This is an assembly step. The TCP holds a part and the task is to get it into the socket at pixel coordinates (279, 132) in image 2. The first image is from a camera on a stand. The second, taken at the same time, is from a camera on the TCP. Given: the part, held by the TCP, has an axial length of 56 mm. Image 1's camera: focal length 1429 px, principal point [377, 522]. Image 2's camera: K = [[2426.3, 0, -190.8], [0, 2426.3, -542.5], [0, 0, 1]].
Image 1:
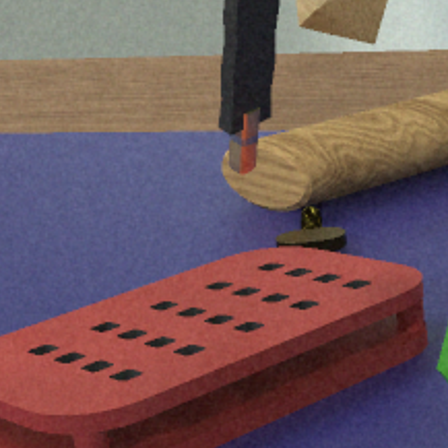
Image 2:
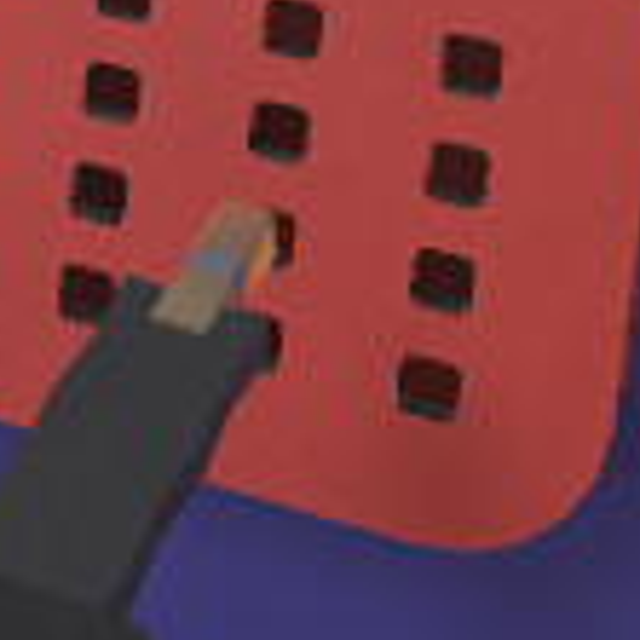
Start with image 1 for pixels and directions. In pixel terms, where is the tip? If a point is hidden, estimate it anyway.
[242, 168]

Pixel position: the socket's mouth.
[246, 291]

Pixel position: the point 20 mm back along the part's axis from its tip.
[248, 64]

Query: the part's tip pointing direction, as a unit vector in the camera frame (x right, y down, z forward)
[-0.12, 0.67, 0.73]

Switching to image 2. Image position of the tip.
[251, 223]

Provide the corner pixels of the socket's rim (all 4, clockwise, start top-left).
[253, 96], [312, 110], [304, 168], [246, 154]

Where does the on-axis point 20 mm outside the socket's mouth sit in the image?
[211, 205]

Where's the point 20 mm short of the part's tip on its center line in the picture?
[124, 436]

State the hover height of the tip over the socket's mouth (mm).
21

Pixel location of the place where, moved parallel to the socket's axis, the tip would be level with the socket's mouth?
[319, 142]

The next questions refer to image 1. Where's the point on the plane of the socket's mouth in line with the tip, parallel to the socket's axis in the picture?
[258, 287]

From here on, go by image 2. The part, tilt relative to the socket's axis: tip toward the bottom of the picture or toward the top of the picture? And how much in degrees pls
23° up

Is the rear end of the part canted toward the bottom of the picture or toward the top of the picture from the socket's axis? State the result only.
down

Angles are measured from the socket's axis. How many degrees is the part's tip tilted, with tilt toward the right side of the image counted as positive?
9°

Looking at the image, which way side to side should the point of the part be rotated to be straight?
Left

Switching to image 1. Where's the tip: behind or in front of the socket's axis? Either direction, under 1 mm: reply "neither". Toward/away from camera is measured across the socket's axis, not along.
behind
